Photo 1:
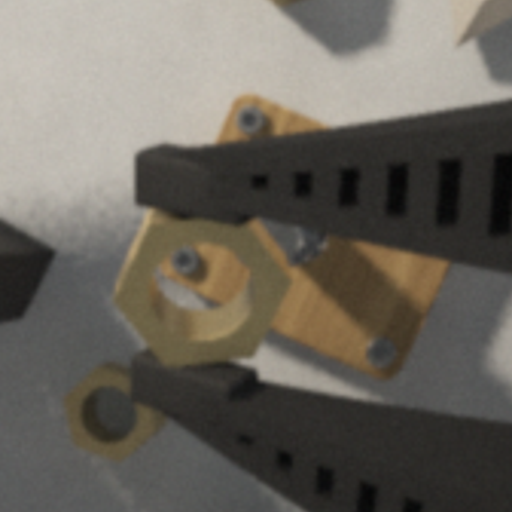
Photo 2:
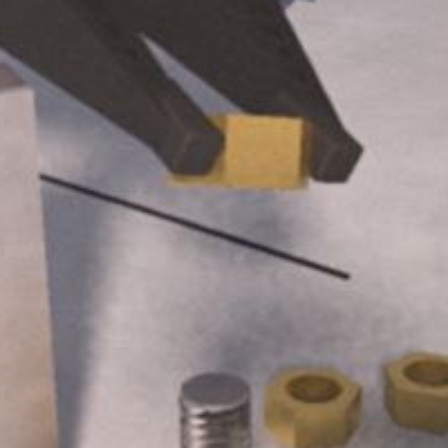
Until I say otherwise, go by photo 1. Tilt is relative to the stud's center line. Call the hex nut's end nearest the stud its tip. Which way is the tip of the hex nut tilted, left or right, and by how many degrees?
Left, 12 degrees

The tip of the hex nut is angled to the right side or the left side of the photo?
It is angled to the left side.

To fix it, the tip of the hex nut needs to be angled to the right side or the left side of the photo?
It needs to be angled to the right side.

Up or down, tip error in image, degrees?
Up 17°

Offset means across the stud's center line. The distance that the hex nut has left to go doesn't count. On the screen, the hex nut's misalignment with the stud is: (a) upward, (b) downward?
(b) downward

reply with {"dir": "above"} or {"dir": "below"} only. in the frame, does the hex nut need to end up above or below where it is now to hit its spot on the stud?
{"dir": "above"}

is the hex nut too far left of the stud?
yes

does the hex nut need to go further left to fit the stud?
no

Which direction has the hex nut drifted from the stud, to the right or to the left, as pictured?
It has drifted to the left.
